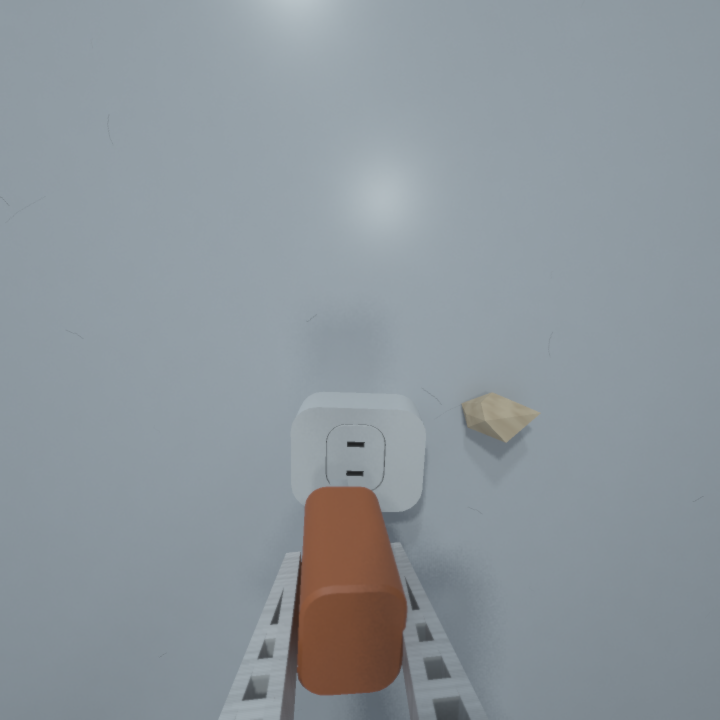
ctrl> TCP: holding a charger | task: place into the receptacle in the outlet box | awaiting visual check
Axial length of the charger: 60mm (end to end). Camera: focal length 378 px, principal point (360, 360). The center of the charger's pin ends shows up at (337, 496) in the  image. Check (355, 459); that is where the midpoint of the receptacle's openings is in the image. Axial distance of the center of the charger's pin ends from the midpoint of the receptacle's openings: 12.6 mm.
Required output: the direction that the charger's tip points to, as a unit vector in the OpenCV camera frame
[-0.11, -0.20, 0.97]
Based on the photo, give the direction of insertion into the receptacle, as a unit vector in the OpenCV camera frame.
[0.01, -0.21, 0.98]
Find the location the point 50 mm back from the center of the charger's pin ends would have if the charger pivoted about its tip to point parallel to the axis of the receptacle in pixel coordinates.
(323, 610)
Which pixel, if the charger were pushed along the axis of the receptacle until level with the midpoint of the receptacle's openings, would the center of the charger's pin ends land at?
(340, 478)
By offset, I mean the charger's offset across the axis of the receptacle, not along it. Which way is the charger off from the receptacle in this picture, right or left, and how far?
Left, 5.5 mm
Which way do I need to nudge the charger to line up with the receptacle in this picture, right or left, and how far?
Right, 5.5 mm
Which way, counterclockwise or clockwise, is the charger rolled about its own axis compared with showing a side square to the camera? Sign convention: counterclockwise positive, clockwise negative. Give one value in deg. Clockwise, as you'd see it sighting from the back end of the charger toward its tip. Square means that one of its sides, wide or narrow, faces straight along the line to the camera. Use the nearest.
-8
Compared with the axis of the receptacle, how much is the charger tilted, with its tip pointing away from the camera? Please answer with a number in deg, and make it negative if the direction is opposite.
1
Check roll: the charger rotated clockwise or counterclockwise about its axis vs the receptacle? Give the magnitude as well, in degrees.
clockwise, 2°
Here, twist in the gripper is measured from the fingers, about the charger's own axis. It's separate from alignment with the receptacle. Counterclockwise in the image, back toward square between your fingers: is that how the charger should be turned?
Yes
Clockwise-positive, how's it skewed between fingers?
+7°
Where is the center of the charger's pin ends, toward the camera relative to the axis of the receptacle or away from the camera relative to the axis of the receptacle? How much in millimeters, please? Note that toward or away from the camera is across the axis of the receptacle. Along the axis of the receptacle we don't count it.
away, 9.4 mm
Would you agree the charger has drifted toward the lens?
No
